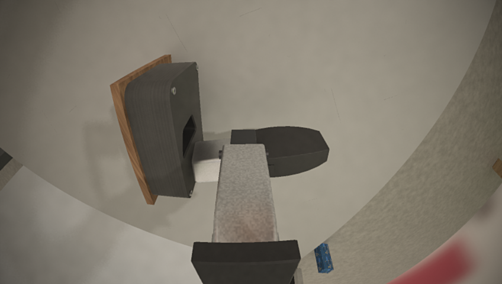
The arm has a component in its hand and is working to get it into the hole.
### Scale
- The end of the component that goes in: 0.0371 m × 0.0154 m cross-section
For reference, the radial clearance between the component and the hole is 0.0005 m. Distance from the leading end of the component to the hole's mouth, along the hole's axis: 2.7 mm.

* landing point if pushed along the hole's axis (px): (192, 158)
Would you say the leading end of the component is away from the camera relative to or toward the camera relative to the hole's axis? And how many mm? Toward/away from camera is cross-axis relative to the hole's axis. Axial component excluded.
Unclear from this view: somewhere between 7.0 mm away and 18.0 mm away. I'd look again from closer, or from another side.
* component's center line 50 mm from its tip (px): (262, 152)
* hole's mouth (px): (189, 132)
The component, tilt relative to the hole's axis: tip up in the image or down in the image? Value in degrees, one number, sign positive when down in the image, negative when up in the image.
7.3
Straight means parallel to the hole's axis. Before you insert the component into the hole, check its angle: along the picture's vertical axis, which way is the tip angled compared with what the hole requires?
Down
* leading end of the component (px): (195, 158)
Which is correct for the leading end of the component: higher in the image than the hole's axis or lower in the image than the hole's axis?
lower
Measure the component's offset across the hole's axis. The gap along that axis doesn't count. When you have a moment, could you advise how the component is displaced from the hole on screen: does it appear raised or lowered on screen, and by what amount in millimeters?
Lowered, 18.6 mm
